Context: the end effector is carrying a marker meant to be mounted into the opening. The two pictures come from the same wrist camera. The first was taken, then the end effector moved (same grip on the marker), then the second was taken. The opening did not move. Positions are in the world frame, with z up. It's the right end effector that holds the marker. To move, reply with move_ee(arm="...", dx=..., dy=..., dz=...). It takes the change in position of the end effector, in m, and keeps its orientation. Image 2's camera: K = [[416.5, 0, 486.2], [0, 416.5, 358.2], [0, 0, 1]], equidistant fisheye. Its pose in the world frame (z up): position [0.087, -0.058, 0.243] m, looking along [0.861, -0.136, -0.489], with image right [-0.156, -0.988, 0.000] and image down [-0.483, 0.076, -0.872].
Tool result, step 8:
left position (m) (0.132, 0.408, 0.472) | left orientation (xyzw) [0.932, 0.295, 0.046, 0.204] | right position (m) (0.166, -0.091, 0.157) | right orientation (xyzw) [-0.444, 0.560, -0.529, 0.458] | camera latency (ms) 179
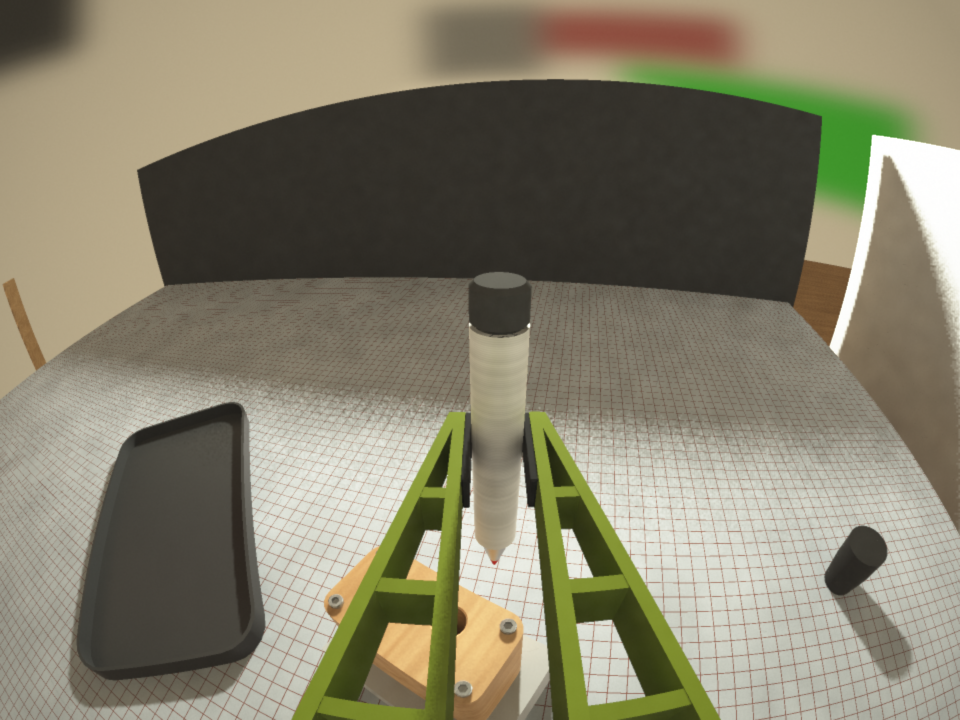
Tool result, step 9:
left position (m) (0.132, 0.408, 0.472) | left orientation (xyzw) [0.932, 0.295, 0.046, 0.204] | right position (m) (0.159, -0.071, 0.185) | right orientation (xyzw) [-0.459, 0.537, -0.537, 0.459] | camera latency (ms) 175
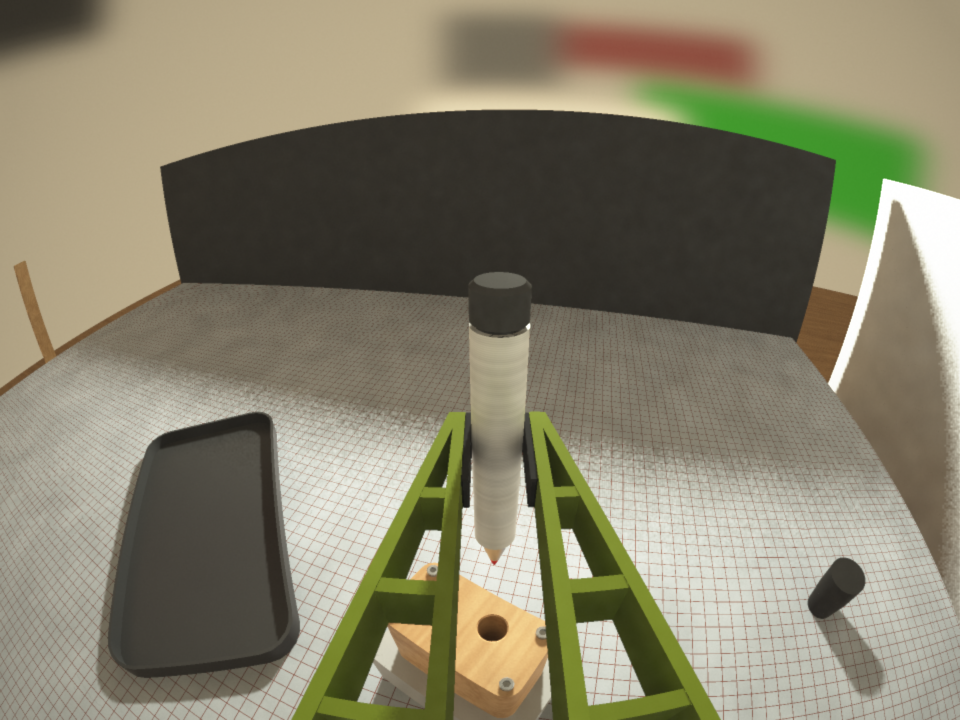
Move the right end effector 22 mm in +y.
move_ee(arm="right", dx=0.000, dy=0.022, dz=0.000)
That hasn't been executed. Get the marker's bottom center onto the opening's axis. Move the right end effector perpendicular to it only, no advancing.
move_ee(arm="right", dx=0.000, dy=0.000, dz=0.000)
